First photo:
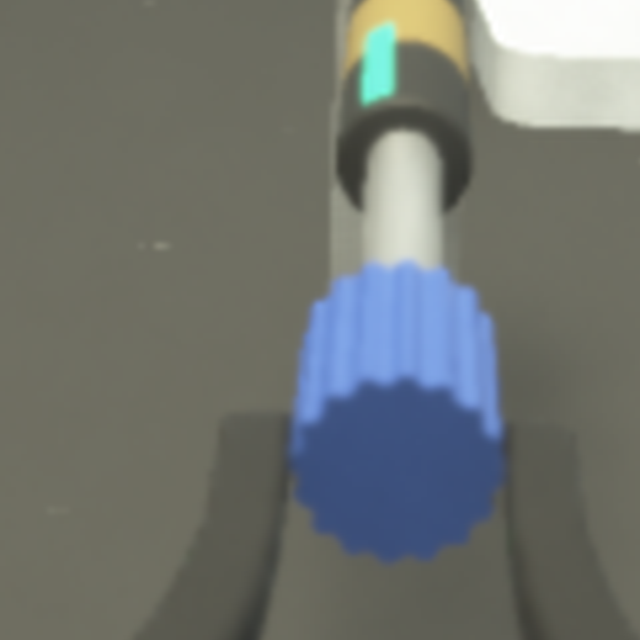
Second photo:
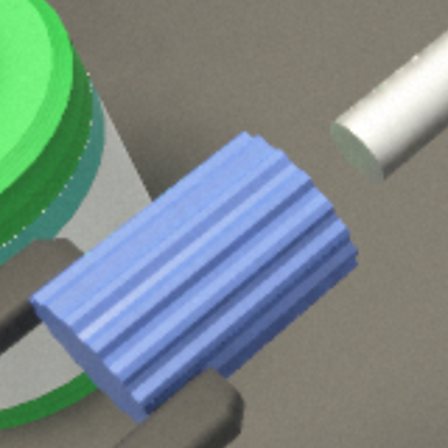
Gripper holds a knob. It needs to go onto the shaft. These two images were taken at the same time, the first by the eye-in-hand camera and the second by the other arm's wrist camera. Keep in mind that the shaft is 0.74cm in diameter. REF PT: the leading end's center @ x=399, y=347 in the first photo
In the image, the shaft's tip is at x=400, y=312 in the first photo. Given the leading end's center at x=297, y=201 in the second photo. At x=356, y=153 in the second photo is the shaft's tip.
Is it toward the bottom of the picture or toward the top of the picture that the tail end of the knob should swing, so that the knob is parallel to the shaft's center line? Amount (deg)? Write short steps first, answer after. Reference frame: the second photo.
Leading end at x=297, y=201
20 mm back along its center line: x=123, y=344
If it were straight, that would be at x=123, y=344
The difference has a component of 0.1 px toward the top of the picture
At about 11.62 px/mm, that's 0.1 / 11.62 = 0.0 mm
Its tail end leans asin(0.0 / 20) = 0° that way
So: 0 deg

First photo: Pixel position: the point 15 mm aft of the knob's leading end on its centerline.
x=397, y=424

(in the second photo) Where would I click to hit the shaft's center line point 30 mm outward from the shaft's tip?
x=99, y=363

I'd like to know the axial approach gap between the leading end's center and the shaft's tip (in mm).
7.5

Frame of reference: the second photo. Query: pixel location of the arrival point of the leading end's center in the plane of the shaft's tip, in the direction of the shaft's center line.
x=356, y=153

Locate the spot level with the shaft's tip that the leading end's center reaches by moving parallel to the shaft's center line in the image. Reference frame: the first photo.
x=400, y=312
